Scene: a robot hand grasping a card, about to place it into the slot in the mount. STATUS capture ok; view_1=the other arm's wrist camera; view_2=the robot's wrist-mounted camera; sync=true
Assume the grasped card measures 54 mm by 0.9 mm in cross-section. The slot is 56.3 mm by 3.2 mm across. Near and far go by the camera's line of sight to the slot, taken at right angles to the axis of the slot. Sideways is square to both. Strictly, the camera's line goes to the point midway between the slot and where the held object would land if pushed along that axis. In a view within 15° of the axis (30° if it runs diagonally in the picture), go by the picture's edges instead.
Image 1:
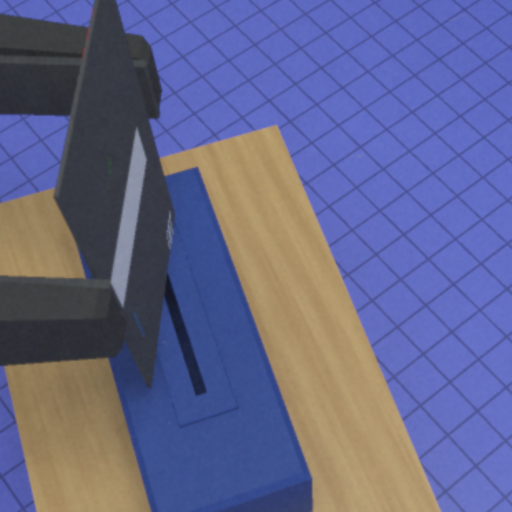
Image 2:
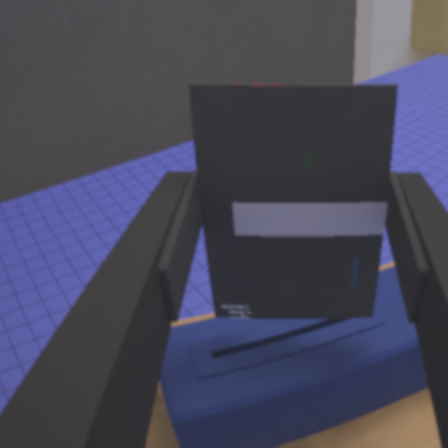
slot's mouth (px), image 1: (173, 308)
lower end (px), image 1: (162, 297)
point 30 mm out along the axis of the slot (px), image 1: (155, 253)
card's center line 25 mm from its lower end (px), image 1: (145, 249)
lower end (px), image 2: (293, 318)
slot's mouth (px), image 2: (288, 335)
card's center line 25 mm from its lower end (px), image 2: (293, 266)
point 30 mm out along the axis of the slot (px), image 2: (287, 276)
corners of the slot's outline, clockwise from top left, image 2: (210, 352), (356, 310), (360, 315), (212, 358)
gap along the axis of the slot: 10 mm
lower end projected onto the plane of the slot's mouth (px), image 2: (294, 337)
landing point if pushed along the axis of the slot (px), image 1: (168, 314)
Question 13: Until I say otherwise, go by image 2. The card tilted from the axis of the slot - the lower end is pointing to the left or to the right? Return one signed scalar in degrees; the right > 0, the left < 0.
0
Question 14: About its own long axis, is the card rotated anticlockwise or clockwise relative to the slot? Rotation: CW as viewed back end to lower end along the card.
clockwise
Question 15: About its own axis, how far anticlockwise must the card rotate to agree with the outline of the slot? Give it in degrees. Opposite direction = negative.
22
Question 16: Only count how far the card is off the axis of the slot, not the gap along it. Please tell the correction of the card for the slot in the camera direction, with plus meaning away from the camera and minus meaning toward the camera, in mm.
+1 mm
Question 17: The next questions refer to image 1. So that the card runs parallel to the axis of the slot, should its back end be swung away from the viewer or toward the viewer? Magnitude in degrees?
0°
